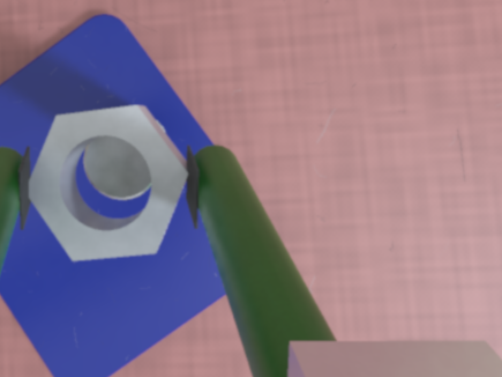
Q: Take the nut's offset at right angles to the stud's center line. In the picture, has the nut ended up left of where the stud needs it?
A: Yes
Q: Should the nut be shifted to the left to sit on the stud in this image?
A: No
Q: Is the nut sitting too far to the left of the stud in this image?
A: Yes
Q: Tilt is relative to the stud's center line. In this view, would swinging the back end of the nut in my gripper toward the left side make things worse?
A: Yes
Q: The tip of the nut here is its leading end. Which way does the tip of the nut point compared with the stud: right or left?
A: Right
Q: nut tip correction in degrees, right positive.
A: -3
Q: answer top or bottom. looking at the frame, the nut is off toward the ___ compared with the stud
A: bottom
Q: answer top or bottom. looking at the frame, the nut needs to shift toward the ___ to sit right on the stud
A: top
